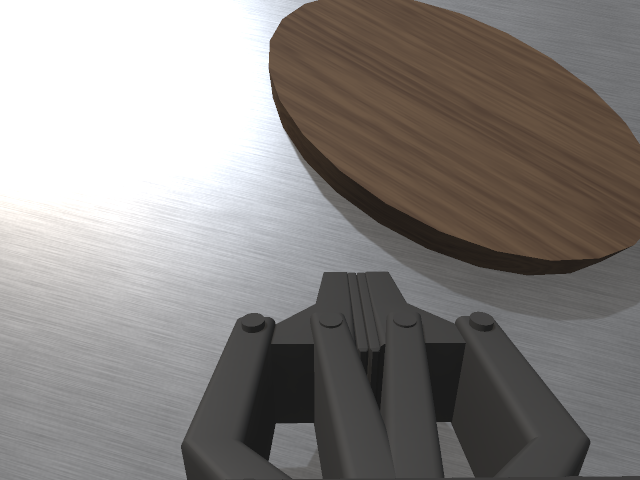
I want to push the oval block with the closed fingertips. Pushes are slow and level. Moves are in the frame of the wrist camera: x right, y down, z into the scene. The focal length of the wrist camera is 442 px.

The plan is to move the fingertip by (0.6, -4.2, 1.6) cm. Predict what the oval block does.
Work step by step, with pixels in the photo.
The push goes from (354, 306) to (371, 155).
In the photo, it goes mostly up.
The center of mass is at (444, 125).
The push's line passes left of the center of mass.
Pushing up, left of the center of mass, turns it clockwise.
Answer: It slides, and turns clockwise by about 15° (seen from above).
